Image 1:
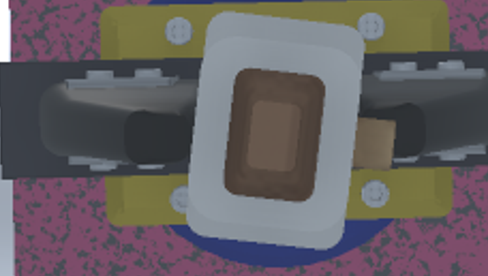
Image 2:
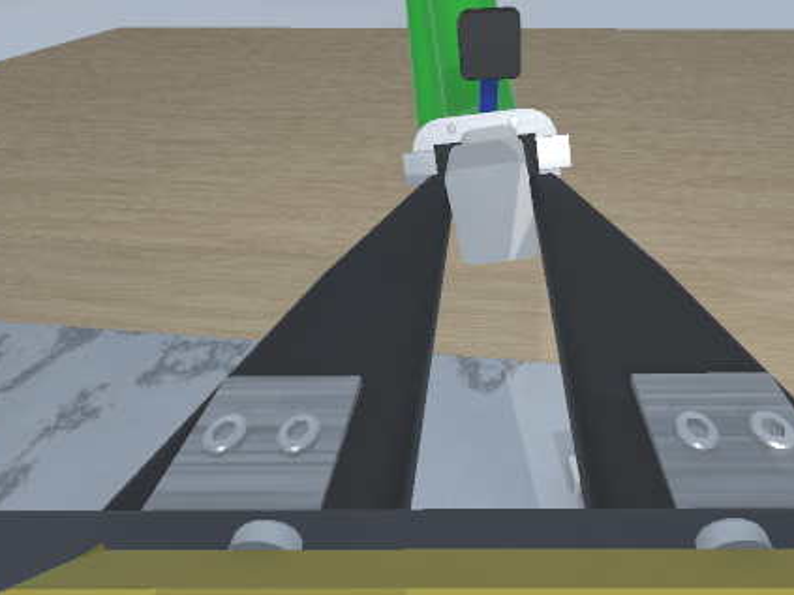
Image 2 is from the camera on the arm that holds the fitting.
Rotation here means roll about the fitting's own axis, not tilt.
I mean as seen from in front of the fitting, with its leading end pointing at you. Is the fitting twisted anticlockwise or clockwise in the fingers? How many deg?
8.1° clockwise
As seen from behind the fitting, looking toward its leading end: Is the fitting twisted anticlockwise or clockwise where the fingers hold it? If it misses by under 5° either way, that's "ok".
Anticlockwise
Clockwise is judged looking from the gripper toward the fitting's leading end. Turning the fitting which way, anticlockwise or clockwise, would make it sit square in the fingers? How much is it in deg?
8.1° clockwise
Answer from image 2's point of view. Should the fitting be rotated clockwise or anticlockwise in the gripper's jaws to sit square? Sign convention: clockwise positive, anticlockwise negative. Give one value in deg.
8.1
